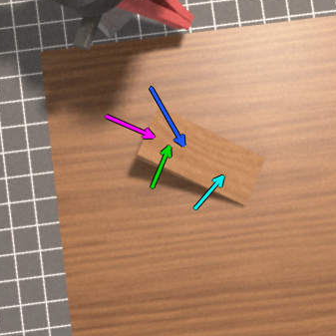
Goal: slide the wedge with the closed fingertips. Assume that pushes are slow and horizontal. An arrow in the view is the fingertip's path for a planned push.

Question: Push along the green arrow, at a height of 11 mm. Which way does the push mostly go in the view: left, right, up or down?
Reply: up

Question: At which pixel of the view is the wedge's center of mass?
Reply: (187, 150)

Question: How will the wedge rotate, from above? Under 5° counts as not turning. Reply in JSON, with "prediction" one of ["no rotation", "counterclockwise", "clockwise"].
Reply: {"prediction": "clockwise"}
